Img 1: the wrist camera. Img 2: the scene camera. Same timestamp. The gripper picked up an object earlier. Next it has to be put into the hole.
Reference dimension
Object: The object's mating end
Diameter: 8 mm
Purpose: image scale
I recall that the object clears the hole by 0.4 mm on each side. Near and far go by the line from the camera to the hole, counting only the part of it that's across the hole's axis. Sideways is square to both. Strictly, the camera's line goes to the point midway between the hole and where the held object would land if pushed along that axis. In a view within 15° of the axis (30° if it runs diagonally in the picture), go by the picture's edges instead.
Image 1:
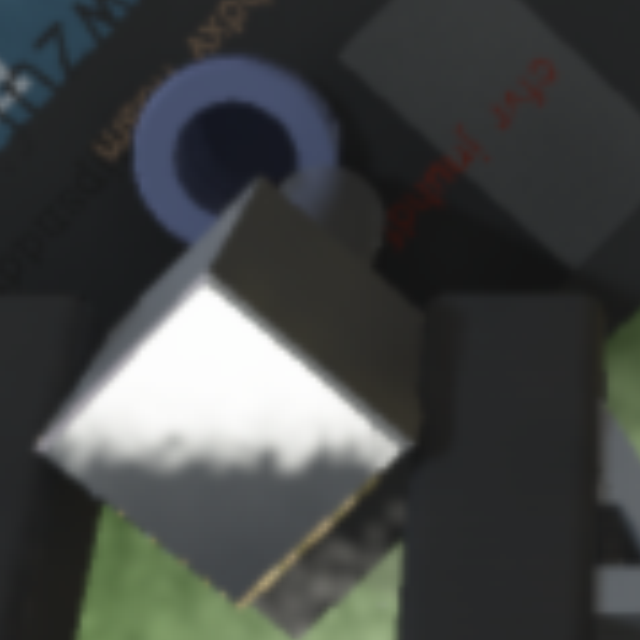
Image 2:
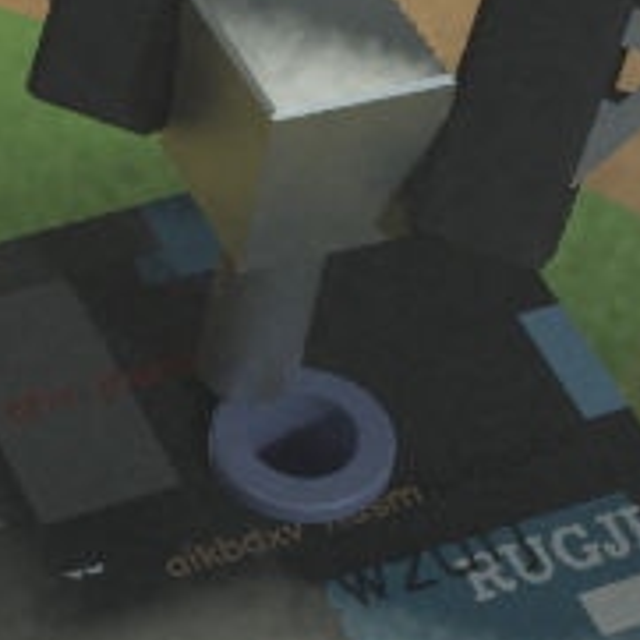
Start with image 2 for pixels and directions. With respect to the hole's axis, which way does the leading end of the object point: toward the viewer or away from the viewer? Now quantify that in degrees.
Toward, 4 deg
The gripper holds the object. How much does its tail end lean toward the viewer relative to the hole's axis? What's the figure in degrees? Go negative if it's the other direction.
-4
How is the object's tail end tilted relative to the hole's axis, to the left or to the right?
Right
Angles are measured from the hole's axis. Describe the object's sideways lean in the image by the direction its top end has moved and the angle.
Right, 3°
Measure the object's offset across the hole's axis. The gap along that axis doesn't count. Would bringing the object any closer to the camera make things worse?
No
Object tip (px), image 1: x=328, y=218
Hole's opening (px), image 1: x=236, y=161
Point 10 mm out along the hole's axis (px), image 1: x=208, y=201
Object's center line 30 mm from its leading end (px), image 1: x=240, y=412
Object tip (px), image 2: x=246, y=368
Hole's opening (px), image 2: x=303, y=434
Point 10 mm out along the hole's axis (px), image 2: x=317, y=349
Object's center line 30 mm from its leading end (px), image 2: x=310, y=79
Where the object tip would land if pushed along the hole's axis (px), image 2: x=246, y=372
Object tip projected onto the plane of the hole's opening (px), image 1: x=328, y=216
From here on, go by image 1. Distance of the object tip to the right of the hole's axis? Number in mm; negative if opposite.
7
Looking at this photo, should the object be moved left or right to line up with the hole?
It should be moved left.
